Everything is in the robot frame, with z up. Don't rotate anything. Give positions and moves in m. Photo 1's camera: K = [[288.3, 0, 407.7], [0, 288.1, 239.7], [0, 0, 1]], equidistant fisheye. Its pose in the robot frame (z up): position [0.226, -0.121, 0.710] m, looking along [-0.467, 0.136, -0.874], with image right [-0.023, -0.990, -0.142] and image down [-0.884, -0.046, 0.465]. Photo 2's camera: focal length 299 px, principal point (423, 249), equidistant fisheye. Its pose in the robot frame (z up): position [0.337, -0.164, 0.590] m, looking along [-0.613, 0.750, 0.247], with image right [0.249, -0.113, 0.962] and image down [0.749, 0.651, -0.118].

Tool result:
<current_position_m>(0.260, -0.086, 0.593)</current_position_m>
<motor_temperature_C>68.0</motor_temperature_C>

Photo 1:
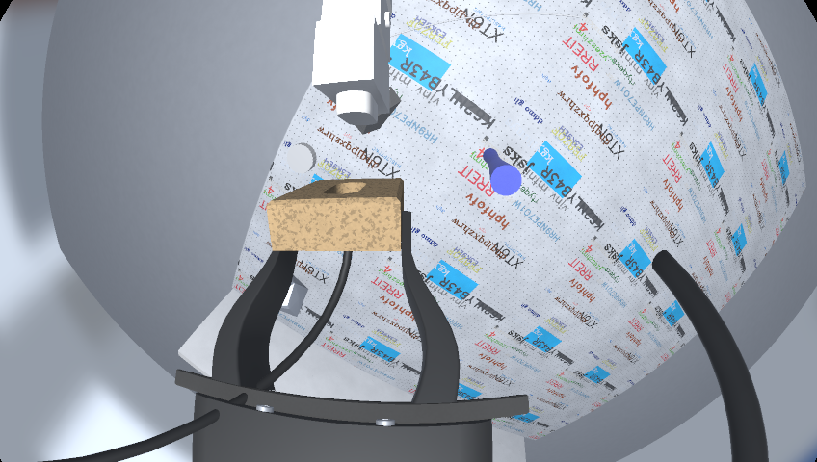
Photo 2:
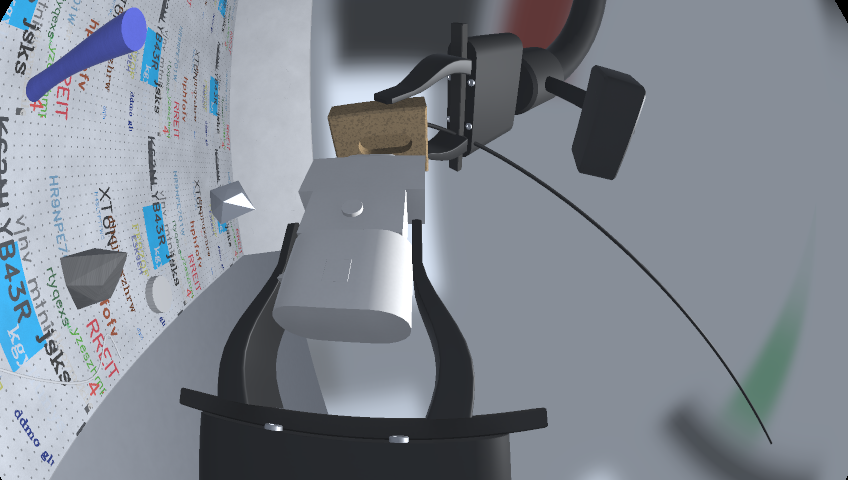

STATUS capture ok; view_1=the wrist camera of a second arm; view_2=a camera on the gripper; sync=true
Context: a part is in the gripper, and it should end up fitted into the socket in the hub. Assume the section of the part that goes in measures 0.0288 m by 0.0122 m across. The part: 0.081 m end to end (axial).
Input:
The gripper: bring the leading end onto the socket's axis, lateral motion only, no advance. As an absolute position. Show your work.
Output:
Now at (0.260, -0.086, 0.593)
Move by (0.001, 0.003, 0.006)
x: 0.260 + 0.001 = 0.261
y: -0.086 + 0.003 = -0.083
z: 0.593 + 0.006 = 0.599
=> (0.261, -0.083, 0.599)
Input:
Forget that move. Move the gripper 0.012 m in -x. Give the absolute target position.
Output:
(0.248, -0.086, 0.593)
